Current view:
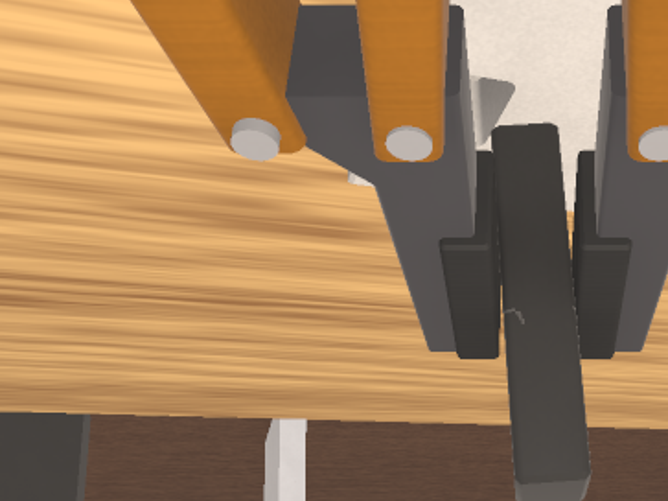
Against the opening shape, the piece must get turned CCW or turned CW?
CW
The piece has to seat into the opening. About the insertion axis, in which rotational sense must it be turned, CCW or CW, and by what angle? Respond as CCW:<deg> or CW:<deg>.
CW:21
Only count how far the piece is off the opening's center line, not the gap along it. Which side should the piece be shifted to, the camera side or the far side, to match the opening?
The far side, 3.7 mm.
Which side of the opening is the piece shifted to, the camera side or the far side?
The camera side, 3.7 mm.
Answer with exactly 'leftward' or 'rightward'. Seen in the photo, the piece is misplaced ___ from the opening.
rightward
